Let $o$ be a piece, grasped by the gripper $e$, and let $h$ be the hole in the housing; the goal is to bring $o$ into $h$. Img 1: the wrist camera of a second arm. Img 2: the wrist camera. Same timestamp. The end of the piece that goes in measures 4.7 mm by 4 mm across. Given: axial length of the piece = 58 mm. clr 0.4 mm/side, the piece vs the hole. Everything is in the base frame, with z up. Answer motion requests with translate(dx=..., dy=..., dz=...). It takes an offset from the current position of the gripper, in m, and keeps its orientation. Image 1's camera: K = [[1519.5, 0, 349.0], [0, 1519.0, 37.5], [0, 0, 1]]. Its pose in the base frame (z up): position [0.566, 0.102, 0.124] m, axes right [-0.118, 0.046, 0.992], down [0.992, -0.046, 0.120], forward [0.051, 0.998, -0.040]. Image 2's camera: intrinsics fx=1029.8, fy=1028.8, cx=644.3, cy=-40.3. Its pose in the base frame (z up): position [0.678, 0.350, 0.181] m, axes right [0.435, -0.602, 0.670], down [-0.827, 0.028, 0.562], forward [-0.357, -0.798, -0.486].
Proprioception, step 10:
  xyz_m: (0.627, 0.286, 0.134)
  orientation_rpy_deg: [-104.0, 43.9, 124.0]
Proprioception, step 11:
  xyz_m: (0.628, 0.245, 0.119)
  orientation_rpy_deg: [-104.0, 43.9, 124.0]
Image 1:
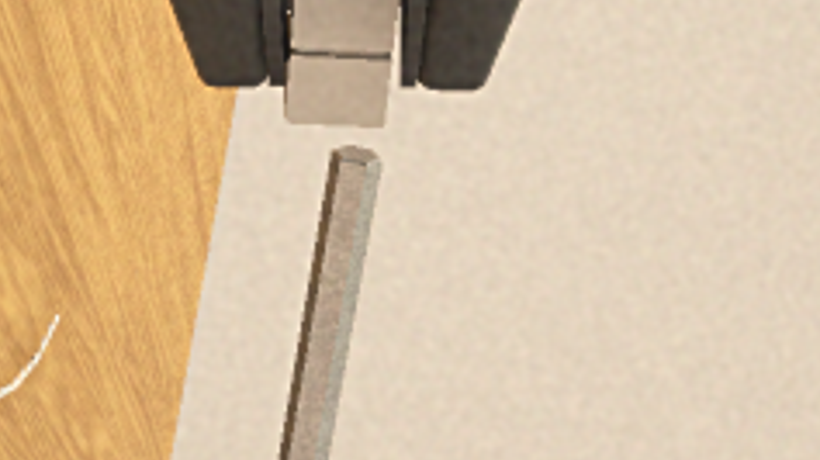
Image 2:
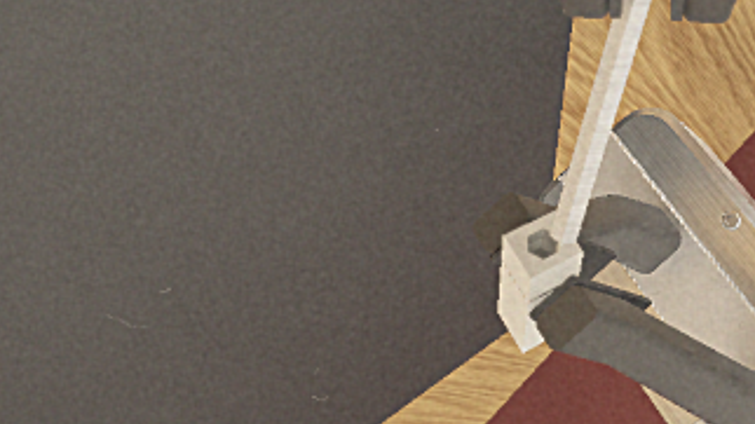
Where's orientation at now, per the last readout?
[-104.0, 43.9, 124.0]
